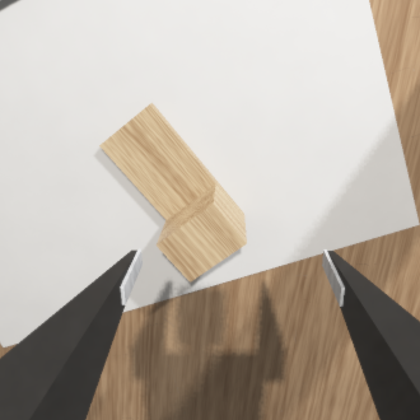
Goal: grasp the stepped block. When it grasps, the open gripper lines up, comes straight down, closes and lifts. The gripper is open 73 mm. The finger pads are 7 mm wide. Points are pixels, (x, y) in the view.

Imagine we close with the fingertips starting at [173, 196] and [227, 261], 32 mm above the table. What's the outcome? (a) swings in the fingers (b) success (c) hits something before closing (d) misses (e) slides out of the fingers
b
